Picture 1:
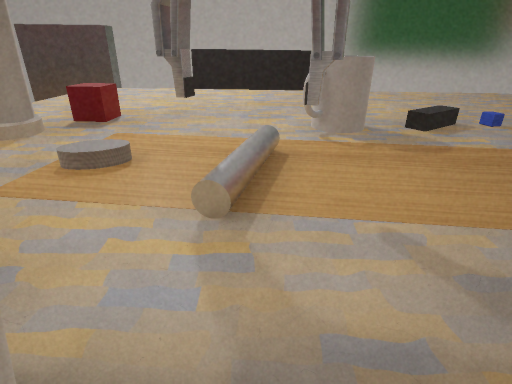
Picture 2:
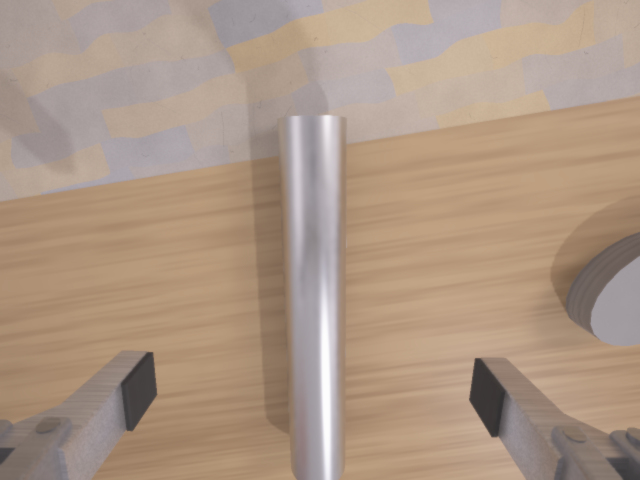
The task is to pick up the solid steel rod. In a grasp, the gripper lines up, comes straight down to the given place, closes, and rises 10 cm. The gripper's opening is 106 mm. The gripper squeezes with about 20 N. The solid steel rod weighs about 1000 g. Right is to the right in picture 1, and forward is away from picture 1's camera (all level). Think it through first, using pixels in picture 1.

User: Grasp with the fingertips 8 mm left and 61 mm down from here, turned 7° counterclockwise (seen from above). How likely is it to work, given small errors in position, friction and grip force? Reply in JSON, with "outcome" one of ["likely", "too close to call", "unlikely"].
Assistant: Open fingertips: (184, 161) and (292, 169)
Their height above the table: 11 mm
Way in: clear.
The fingers overlap it by 19 mm from their tips.
Width at the pads: 31 mm
Once gripped, the pads press on it about 5° from head-on.
Weight: about 1000 g
Center of mass: (246, 160), 4 mm horizontally from the middle of where it's gripped
The pads can hold that.
Answer: {"outcome": "likely"}
